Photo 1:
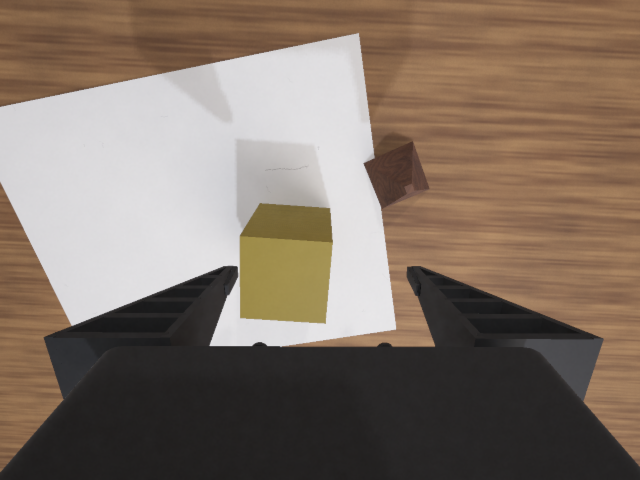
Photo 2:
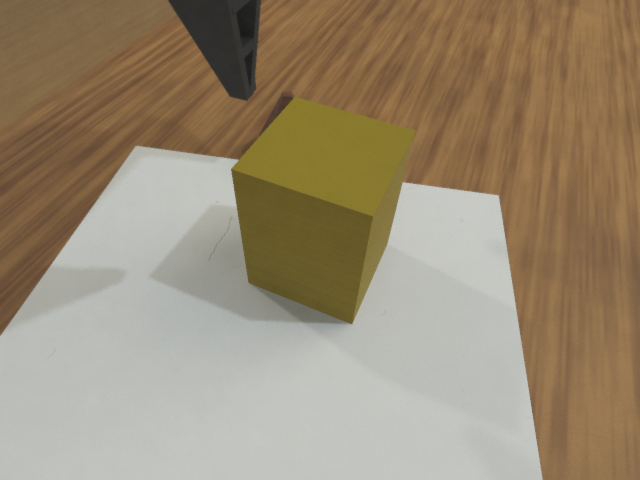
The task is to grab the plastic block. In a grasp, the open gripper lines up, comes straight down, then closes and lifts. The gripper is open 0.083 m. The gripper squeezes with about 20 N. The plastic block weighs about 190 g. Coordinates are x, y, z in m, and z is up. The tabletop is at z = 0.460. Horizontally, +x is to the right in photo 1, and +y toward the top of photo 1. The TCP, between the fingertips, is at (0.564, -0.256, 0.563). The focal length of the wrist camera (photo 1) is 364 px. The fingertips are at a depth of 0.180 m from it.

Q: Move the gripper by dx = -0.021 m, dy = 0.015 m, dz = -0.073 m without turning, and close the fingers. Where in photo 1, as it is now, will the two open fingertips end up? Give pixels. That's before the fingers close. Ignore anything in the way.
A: (228, 203) and (353, 203)

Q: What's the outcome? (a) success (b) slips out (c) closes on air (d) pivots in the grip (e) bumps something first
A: b
